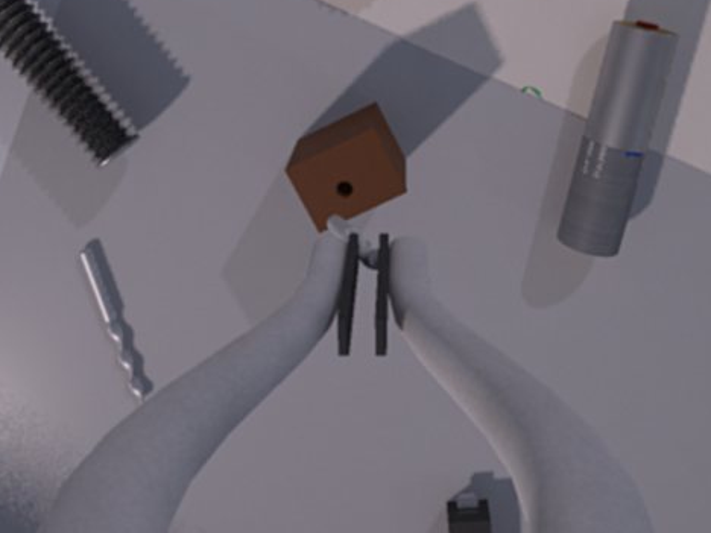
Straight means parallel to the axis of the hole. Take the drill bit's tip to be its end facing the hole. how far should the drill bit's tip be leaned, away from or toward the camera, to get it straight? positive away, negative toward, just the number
-15°

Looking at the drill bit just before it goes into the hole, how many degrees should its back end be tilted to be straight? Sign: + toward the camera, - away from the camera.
-15°

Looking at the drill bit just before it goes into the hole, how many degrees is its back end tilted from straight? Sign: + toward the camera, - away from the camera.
+15°

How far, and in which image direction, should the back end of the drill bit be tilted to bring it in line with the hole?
9° to the left

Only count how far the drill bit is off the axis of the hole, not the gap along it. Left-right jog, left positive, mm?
-0.7 mm

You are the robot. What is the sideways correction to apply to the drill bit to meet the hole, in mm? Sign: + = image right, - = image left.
+0.7 mm

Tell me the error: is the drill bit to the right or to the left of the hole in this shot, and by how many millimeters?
To the left, 0.7 millimeters
